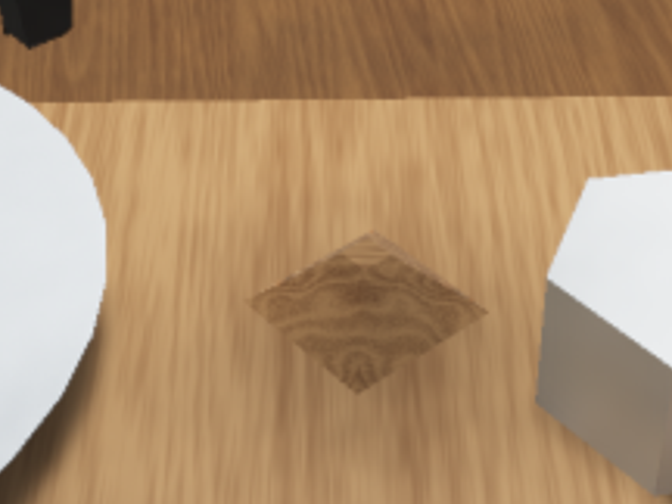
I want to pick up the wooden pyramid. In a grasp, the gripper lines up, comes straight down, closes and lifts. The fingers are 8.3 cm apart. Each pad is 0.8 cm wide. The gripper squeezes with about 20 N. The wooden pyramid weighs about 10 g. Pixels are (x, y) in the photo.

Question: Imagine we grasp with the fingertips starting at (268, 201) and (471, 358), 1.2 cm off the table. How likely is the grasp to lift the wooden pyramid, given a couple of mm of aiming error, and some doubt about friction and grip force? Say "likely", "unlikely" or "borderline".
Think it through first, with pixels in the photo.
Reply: Way in: clear.
The fingers overlap it by 0.7 cm from their tips.
They meet a corner or a slope.
That's too steep for friction to hold.
Answer: unlikely
